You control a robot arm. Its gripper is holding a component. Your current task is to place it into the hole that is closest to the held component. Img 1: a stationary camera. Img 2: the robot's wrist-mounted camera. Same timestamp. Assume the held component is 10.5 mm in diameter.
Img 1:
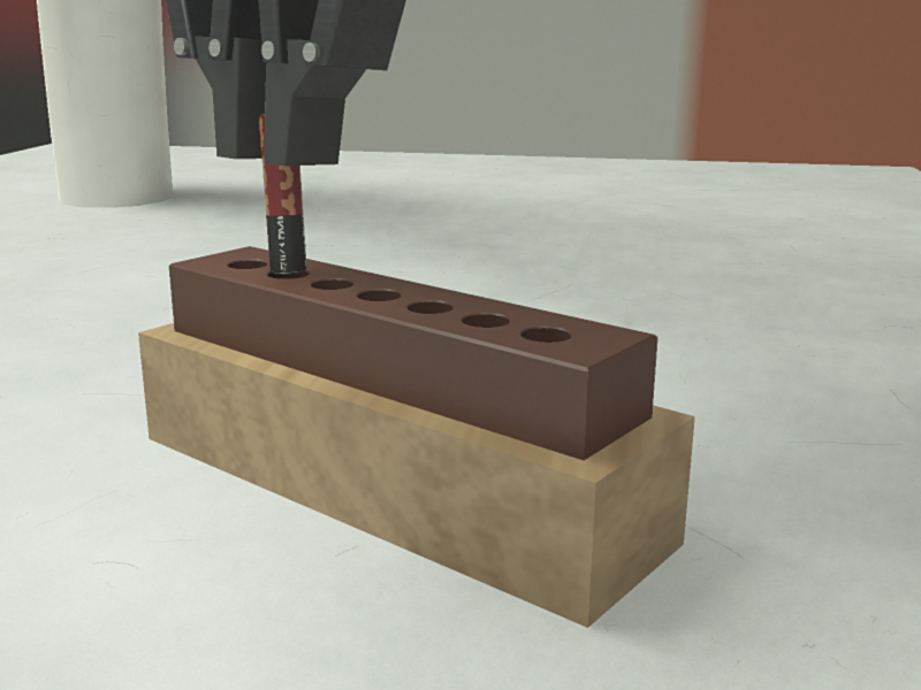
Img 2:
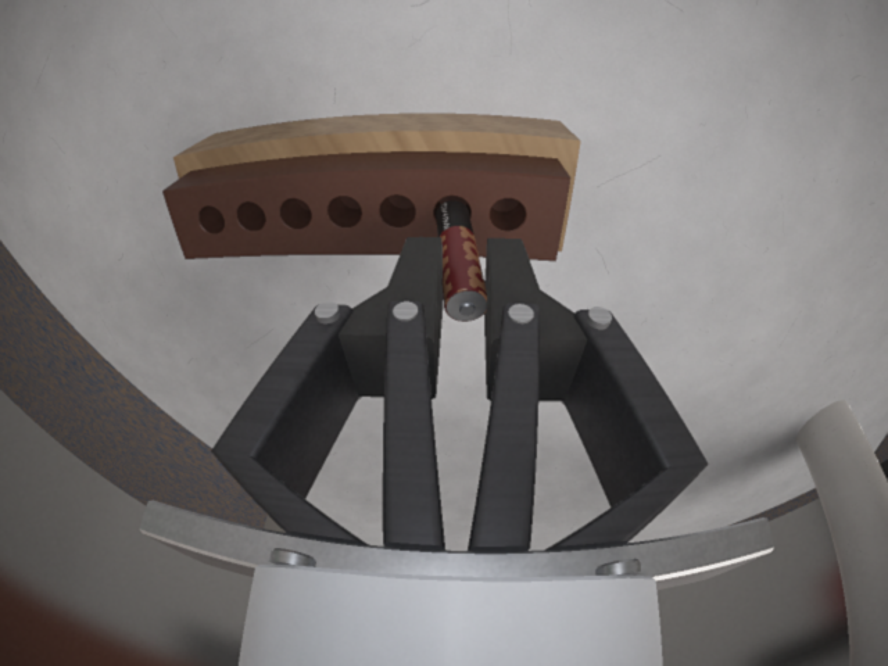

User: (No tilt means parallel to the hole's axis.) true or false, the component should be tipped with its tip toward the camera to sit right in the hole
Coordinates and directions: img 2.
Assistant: false
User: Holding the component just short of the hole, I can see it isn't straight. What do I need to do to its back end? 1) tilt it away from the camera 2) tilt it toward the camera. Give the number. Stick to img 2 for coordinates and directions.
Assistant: 2
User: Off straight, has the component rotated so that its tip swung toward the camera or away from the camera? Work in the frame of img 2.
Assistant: Toward the camera
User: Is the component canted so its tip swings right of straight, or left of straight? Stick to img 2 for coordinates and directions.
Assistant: Left
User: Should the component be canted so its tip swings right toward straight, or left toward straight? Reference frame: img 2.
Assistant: Right
